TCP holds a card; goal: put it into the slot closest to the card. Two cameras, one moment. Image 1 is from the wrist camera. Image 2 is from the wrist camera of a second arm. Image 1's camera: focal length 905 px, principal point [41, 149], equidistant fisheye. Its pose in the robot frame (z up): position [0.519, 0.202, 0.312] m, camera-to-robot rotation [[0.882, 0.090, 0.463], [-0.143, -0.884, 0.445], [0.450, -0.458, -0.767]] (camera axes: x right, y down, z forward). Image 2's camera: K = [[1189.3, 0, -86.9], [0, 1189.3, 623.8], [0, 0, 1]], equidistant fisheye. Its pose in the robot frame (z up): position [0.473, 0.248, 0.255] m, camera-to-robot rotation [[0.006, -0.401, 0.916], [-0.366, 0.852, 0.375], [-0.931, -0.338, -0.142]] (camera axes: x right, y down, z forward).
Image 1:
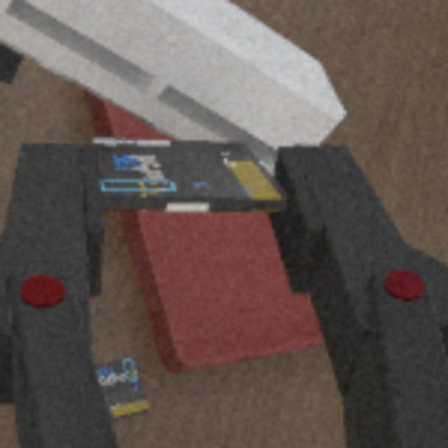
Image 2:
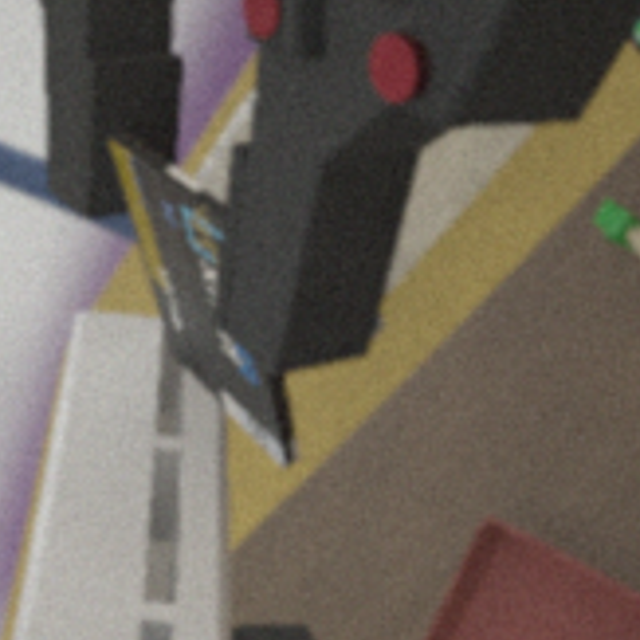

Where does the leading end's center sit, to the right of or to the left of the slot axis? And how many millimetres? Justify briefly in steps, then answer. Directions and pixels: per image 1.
Leading end at [169, 146], slot at [224, 128]
Gap along the axis ≈ 0.8 mm
Pushed straight in, it lands at [168, 143]
Its miss has a component of 57.8 px to the left
Scale that way ≈ 6.23 px/mm
Offset = 57.8 / 6.23 = 9.3 mm
=> 9.3 mm left
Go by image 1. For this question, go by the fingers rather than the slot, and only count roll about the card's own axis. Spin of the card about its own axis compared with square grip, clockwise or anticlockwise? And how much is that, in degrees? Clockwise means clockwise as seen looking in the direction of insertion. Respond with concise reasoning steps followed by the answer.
Across its leading end, its midline runs from [94, 145] to [243, 147]
Square in the fingers, that would run from [94, 145] to [243, 147]
So it's rolled about 0°
=> 0°
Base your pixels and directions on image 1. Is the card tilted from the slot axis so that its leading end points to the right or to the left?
Left
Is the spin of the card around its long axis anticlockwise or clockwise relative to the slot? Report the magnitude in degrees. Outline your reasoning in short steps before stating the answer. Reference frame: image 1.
Across its leading end, its midline runs from [94, 145] to [243, 147]
Matched to the slot, that would run from [106, 105] to [229, 186]
So it's rolled about 32° anticlockwise
=> 32° anticlockwise
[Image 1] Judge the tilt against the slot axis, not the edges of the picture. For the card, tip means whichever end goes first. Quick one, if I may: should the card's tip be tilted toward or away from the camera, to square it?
Toward
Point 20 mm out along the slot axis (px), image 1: [247, 205]
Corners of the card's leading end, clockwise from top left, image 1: [94, 138], [243, 141], [242, 154], [94, 151]
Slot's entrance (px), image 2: [171, 378]
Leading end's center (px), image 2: [233, 405]
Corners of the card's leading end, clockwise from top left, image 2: [171, 357], [185, 349], [301, 460], [285, 470]
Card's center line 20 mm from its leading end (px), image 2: [199, 270]
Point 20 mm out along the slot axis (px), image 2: [186, 225]
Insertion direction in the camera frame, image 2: [0.03, 0.73, 0.68]
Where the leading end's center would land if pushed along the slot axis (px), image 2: [232, 411]
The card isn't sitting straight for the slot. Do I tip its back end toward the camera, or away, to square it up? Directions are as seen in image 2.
Away
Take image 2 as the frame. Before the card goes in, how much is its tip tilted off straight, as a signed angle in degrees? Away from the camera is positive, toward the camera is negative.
+14°
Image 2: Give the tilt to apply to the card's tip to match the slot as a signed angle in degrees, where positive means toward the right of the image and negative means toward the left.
-16°
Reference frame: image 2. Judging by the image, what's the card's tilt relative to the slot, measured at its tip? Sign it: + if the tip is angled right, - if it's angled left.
16°
